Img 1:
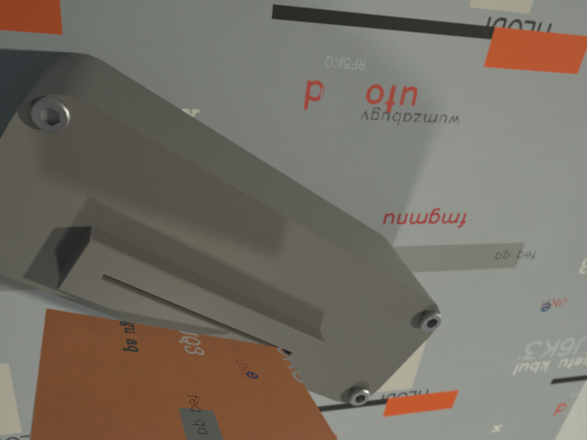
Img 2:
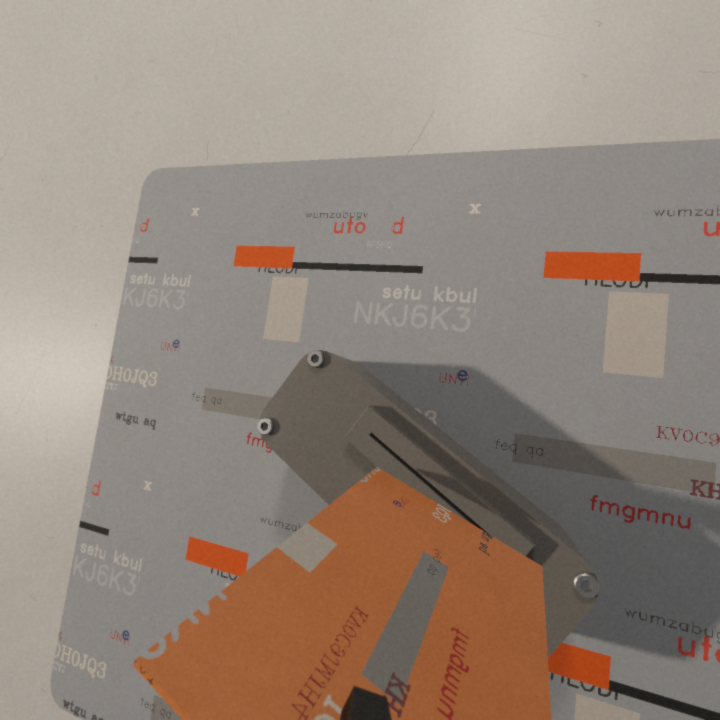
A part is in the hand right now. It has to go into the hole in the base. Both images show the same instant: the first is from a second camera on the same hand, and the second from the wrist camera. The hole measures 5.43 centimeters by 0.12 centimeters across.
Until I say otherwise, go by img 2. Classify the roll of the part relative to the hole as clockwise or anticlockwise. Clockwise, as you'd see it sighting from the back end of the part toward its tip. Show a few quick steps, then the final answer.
Across its tip, its midline runs from [380, 470] to [536, 564]
Matched to the hole, that would run from [388, 457] to [526, 578]
So it's rolled about 12° anticlockwise
So: Anticlockwise

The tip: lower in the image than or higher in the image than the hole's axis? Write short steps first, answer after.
Tip at [452, 513], hole at [431, 487]
Gap along the axis ≈ 9.0 mm
Pushed straight in, it lands at [454, 506]
Its miss has a component of 17.9 px toward the bottom of the picture
Scale that way ≈ 3.15 px/mm
Offset = 17.9 / 3.15 = 5.7 mm
So: Lower

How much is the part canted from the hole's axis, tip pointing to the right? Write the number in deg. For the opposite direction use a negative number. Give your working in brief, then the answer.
Tip at [452, 513]
50 mm back along its center line: [404, 619]
If it were straight, that would be at [437, 584]
The difference has a component of 34.2 px to the left
At about 5.5 px/mm, that's 34.2 / 5.5 = 6.2 mm
Its back end leans asin(6.2 / 50) = 7° that way, so its tip points to the right
So: 7

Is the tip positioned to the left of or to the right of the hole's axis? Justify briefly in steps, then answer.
Tip at [452, 513], hole at [431, 487]
Gap along the axis ≈ 9.0 mm
Pushed straight in, it lands at [454, 506]
Its miss has a component of 21.9 px to the right
Scale that way ≈ 3.1 px/mm
Offset = 21.9 / 3.1 = 7.1 mm
So: Right

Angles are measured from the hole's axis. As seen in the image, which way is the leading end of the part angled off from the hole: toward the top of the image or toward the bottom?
top
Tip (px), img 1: [175, 331]
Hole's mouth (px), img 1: [205, 319]
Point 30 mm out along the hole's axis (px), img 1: [220, 417]
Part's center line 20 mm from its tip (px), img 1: [192, 386]
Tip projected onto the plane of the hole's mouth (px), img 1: [173, 306]
